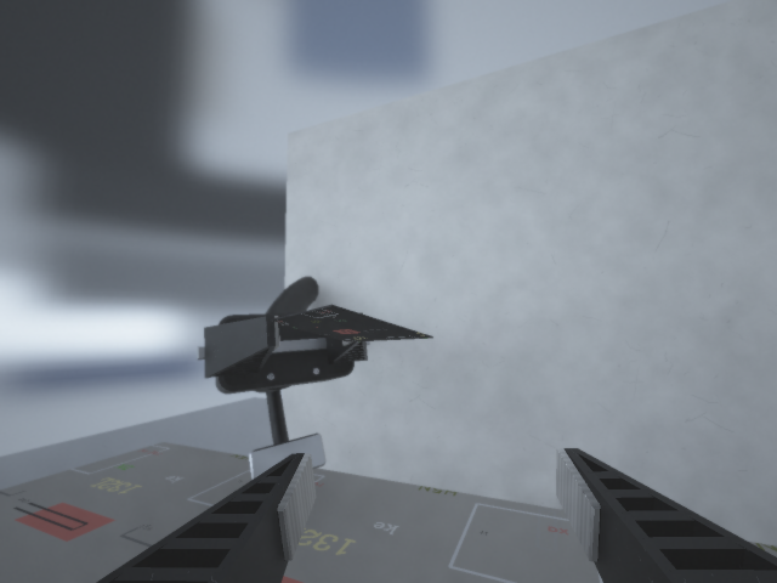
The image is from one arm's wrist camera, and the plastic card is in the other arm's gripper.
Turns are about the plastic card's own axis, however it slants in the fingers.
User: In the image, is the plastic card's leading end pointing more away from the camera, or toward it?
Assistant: Toward

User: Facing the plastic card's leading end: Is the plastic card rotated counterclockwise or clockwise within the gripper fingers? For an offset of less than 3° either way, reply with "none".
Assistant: Clockwise

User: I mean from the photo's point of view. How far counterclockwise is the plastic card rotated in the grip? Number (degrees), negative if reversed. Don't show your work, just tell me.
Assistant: -17.0
